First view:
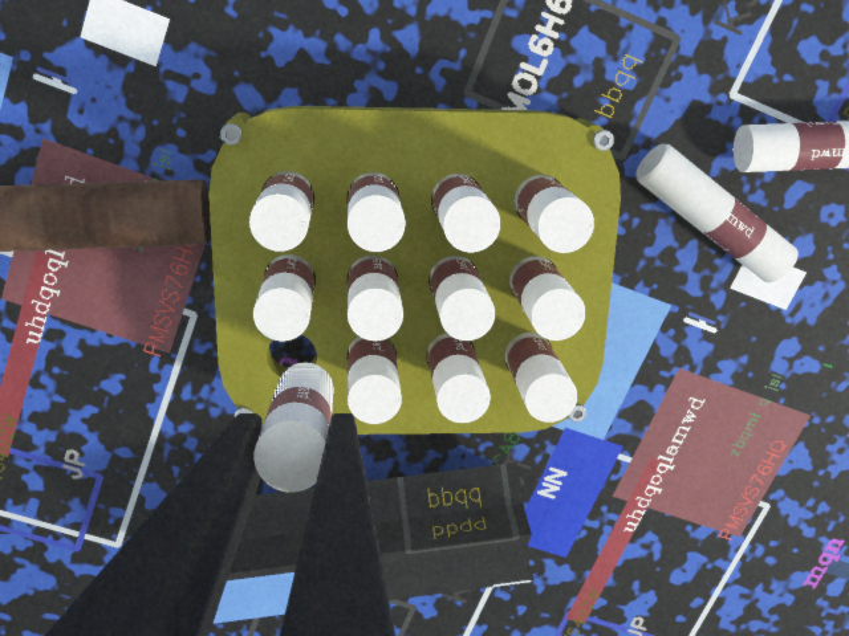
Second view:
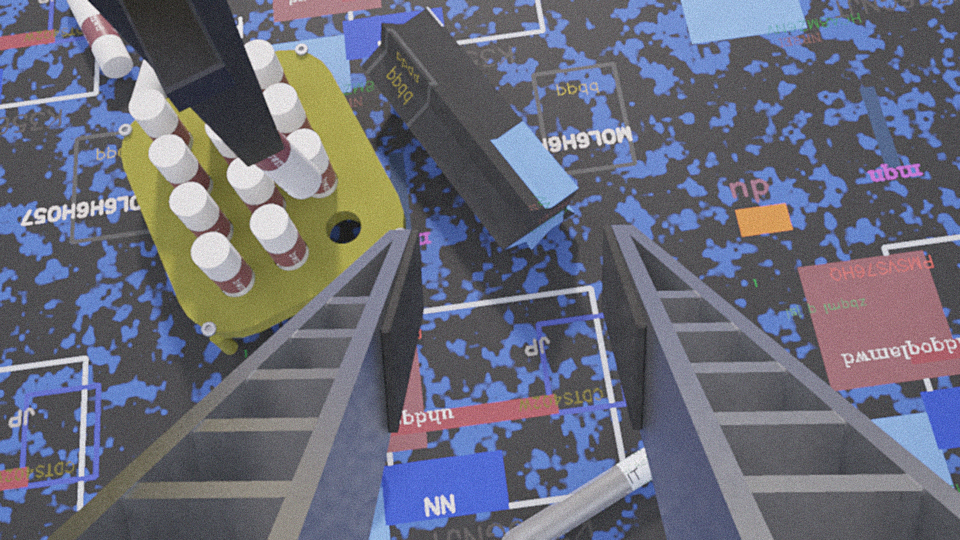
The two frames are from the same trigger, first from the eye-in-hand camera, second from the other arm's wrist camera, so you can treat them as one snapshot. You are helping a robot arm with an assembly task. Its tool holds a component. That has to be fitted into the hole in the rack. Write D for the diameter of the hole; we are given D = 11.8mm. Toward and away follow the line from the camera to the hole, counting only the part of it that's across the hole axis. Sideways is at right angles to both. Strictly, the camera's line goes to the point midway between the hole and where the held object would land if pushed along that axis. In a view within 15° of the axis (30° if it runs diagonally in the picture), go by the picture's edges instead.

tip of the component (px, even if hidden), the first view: [305, 388]
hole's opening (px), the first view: [291, 356]
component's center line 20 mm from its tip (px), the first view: [300, 414]
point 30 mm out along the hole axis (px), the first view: [282, 411]
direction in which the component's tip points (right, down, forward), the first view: [-0.08, -0.15, 0.99]
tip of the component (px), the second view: [304, 182]
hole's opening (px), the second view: [343, 227]
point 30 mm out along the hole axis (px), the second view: [322, 185]
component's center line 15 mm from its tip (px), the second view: [283, 162]
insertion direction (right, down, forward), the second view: [0.05, 0.36, 0.93]
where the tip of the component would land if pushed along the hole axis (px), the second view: [325, 221]
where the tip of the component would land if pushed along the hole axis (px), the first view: [311, 339]
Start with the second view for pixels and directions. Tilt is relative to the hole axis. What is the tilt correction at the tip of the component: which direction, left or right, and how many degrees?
Left, 11°
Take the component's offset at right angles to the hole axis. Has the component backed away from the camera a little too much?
Yes
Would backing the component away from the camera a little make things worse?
Yes
